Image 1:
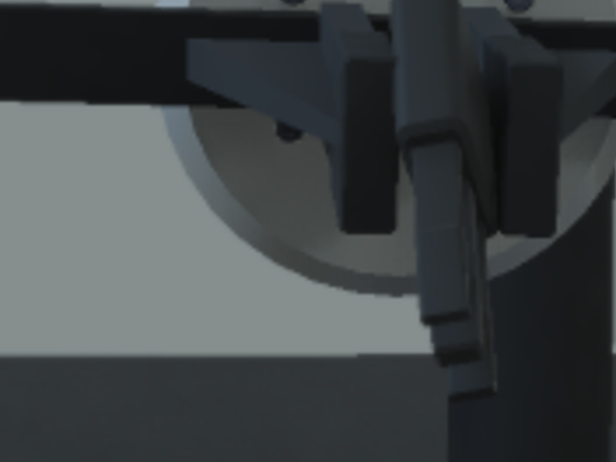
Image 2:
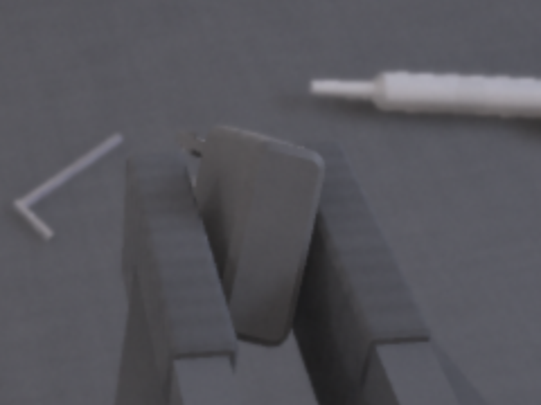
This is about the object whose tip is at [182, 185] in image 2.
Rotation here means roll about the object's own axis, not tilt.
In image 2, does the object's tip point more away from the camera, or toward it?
Away
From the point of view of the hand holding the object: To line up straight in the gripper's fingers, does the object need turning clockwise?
No
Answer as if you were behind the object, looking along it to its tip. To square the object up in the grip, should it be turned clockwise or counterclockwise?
Counterclockwise
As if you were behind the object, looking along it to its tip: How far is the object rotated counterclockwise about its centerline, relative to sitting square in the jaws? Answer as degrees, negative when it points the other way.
-17
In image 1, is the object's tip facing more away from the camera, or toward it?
Toward
